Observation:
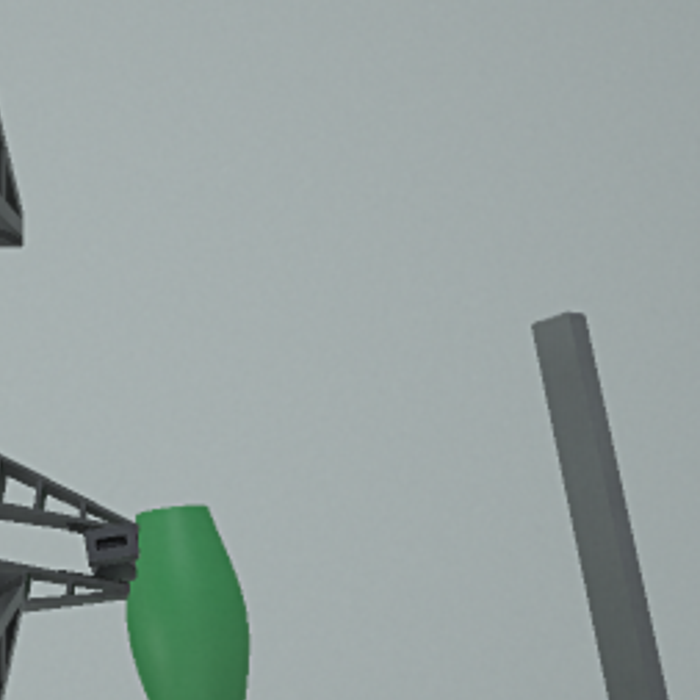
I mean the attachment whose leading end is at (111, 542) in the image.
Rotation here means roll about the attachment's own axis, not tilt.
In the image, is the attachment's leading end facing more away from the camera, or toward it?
toward

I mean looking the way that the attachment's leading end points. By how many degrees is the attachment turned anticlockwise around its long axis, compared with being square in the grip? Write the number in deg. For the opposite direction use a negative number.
-19
